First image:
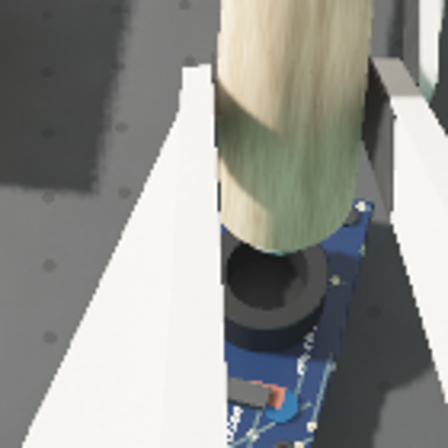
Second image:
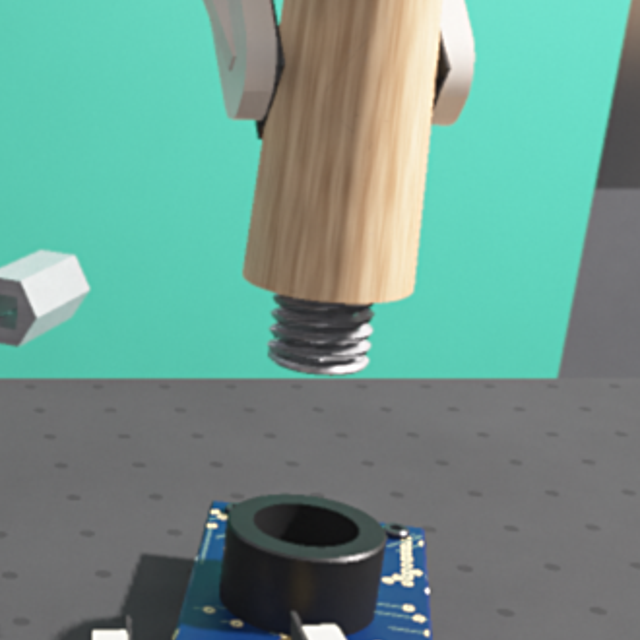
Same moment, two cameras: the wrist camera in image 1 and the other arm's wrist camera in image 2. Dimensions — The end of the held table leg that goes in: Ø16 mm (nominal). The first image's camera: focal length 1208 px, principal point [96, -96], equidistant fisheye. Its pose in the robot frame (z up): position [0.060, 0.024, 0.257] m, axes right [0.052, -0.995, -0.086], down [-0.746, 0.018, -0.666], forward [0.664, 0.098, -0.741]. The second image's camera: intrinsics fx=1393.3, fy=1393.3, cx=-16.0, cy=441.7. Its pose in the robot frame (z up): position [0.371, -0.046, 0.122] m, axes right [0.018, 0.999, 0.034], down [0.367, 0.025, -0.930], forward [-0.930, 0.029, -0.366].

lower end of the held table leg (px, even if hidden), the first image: [279, 218]
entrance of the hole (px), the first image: [267, 271]
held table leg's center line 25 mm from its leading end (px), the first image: [285, 151]
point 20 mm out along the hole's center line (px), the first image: [270, 228]
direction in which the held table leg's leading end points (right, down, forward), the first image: [0.09, 0.67, 0.74]
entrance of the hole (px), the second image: [306, 524]
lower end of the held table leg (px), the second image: [316, 360]
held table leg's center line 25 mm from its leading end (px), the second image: [336, 204]
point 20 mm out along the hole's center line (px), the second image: [321, 410]
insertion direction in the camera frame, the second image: [-0.03, 0.93, 0.37]
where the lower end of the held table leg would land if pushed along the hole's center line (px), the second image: [296, 520]
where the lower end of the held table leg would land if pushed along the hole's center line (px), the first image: [273, 278]
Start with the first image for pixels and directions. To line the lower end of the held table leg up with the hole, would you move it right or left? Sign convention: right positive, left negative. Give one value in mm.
-1.5
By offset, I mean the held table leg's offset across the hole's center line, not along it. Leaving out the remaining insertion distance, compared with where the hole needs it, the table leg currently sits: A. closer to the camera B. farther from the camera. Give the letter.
A
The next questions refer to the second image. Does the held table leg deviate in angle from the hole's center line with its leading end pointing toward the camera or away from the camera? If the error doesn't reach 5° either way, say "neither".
neither
